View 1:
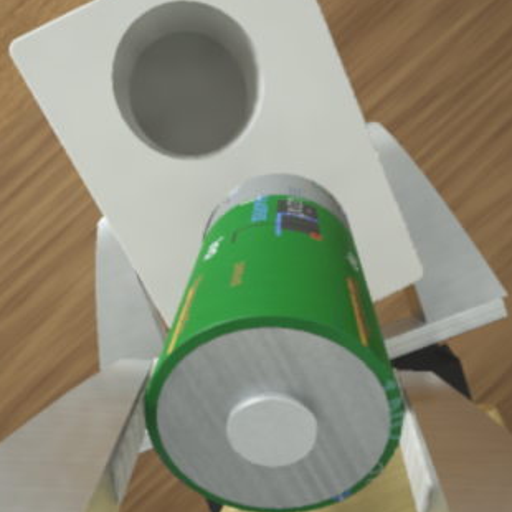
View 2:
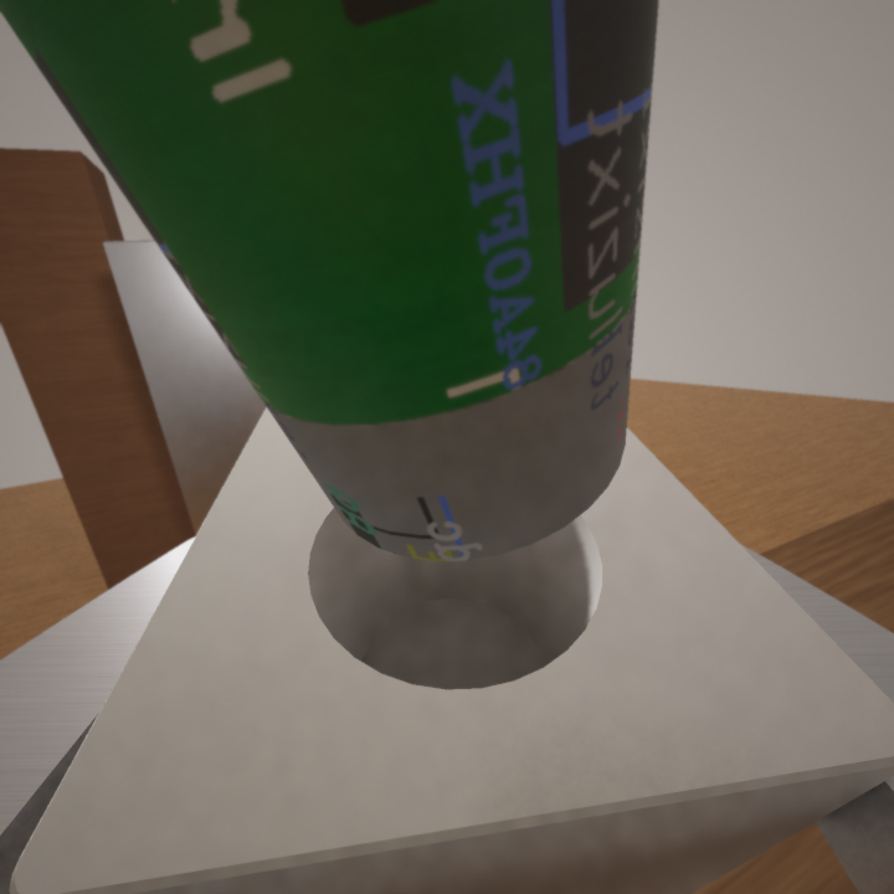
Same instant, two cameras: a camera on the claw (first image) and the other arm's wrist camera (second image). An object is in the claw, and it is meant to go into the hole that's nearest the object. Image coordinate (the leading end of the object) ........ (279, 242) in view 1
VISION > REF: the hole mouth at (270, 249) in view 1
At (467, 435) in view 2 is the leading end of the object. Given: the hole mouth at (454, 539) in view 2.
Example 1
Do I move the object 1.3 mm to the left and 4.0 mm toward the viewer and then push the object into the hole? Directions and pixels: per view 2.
Not yet. Tilt the object's rear end 13 deg to the right and 8 deg away from the viewer, pivoting on its tip. Then make that move, and push it straight in.
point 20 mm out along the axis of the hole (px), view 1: (284, 267)
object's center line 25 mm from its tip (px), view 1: (277, 293)
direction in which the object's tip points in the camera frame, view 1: [0.04, -0.45, 0.89]
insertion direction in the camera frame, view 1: [-0.14, -0.26, 0.96]
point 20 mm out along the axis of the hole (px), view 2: (455, 394)
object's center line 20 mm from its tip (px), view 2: (418, 252)
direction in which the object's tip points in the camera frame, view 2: [0.24, 0.73, 0.65]
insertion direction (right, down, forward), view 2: [0.00, 0.83, 0.56]
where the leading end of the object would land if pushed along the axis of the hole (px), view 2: (465, 517)
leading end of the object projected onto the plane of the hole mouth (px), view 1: (271, 233)
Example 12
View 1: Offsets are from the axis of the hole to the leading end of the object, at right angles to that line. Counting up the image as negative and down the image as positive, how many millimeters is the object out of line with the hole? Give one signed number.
-4.2 mm
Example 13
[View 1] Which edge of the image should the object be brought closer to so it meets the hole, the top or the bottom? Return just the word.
bottom
